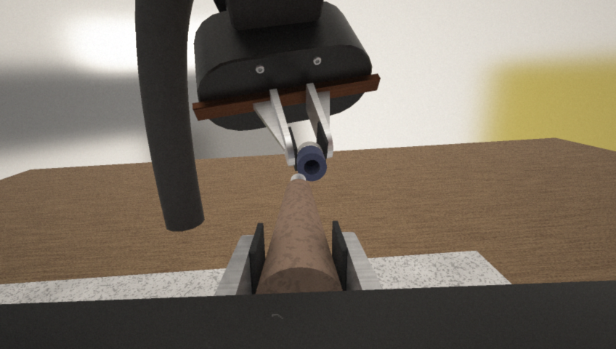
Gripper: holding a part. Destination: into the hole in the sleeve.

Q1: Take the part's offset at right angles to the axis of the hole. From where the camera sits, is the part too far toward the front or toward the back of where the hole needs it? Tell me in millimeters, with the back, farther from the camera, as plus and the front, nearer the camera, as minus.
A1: +4 mm
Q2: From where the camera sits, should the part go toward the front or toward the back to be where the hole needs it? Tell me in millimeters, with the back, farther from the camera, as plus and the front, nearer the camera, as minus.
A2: -4 mm
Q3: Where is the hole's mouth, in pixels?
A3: (312, 167)
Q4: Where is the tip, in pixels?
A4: (298, 178)
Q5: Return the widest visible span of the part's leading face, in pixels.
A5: 11 px
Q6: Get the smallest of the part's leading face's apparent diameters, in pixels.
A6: 10 px
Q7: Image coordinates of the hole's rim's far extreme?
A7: (312, 174)
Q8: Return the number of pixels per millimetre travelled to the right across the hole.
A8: 2.0
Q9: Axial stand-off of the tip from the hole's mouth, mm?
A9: 4 mm
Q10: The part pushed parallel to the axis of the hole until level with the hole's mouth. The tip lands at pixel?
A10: (298, 175)
